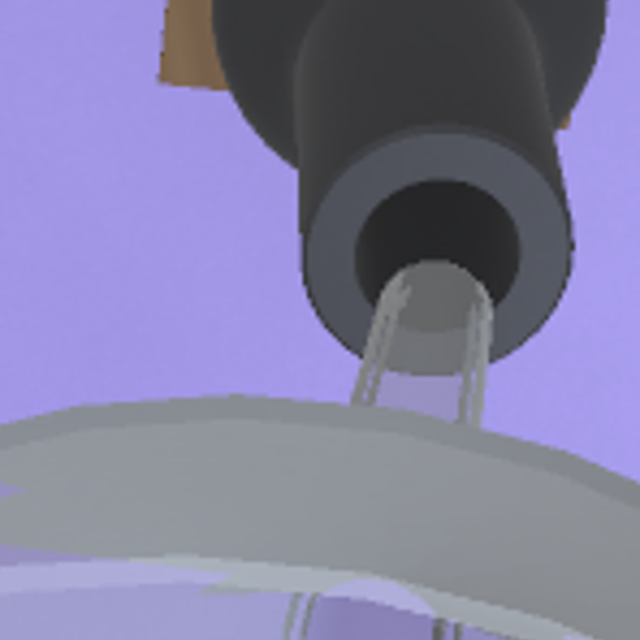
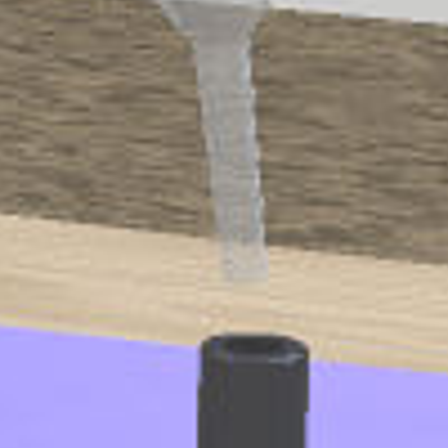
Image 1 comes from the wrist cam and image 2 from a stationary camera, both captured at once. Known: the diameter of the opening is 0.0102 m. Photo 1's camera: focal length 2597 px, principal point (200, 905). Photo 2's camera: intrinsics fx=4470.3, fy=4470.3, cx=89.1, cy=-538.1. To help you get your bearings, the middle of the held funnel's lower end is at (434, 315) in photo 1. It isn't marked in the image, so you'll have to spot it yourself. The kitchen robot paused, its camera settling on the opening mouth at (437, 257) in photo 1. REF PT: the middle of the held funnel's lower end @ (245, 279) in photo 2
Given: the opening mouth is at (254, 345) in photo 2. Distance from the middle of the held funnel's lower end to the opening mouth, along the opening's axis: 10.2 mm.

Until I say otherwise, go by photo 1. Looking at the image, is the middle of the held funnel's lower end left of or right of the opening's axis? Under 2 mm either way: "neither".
neither

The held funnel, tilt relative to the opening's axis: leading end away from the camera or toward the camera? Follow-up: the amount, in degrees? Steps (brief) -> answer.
Leading end at (434, 315)
30 mm back along its center line: (386, 564)
If it were straight, that would be at (465, 603)
The difference has a component of 44.1 px toward the camera
At about 17.19 px/mm, that's 44.1 / 17.19 = 2.6 mm
Its tail end leans asin(2.6 / 30) = 5° that way, so its leading end points away from the camera
So: 5° away

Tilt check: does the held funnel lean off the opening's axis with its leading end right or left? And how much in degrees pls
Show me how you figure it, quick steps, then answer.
Leading end at (434, 315)
30 mm back along its center line: (386, 564)
If it were straight, that would be at (465, 603)
The difference has a component of 74.4 px left
At about 20.54 px/mm, that's 74.4 / 20.54 = 3.6 mm
Its tail end leans asin(3.6 / 30) = 7° that way, so its leading end points right
So: 7° right

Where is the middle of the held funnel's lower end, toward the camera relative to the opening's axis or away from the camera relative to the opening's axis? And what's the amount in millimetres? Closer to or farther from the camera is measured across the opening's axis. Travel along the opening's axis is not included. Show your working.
Photo 1: leading end at (434, 315), opening at (437, 257)
Photo 2: leading end at (245, 279), opening at (254, 345)
Let g be the gap along the axis, d the offset away from photo 1's camera, and s the offset to the right in photo 1
s ≈ -0.5 mm
In photo 1 it looks 3.2 mm out along the axis: 0.45 g + 0.9 d = 3.2
In photo 2 it looks 9.9 mm out along the axis: 0.97 g - 0.09 d + 0.23 s = 9.9
Solving: g = 10.2 mm, d = -1.5 mm
So: 1.5 mm toward
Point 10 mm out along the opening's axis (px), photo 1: (446, 335)
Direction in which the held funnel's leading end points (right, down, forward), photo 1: [0.15, -0.59, 0.80]
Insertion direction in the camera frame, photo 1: [0.02, -0.65, 0.76]
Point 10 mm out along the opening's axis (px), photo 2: (256, 280)
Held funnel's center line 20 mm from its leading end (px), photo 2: (232, 151)
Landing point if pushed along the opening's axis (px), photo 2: (244, 345)
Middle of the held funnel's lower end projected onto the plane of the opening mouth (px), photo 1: (426, 236)
